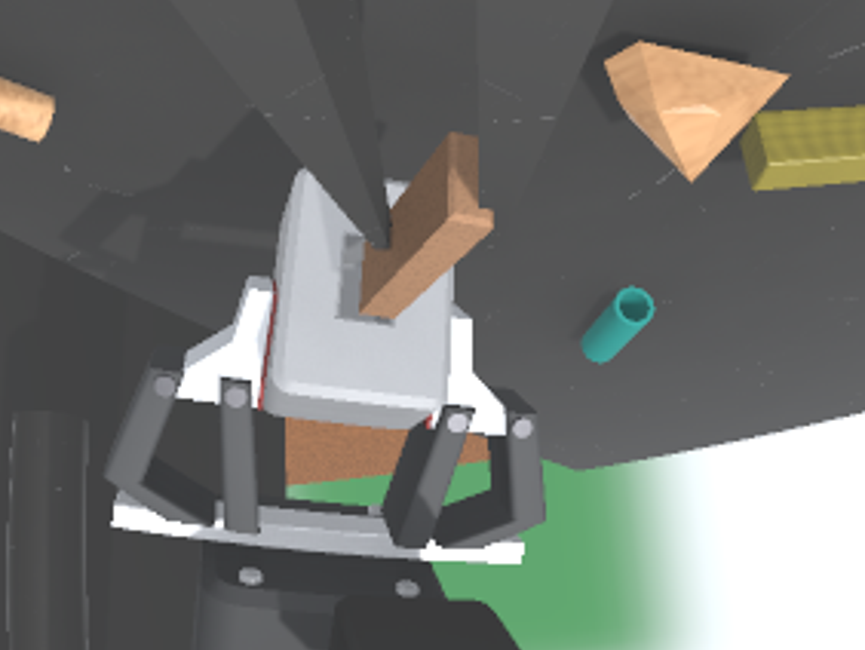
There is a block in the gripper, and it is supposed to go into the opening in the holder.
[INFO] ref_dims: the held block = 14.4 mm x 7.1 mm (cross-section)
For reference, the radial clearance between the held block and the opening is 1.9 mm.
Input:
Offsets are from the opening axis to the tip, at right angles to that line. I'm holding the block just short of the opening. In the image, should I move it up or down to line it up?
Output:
up
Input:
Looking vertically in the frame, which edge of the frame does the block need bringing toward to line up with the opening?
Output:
The top edge
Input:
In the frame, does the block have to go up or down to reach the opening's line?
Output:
It has to go up in the frame.
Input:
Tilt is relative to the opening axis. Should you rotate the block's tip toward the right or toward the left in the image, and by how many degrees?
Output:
Toward the right, 4.0°
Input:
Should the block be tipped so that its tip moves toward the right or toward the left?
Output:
Its tip should move toward the right.
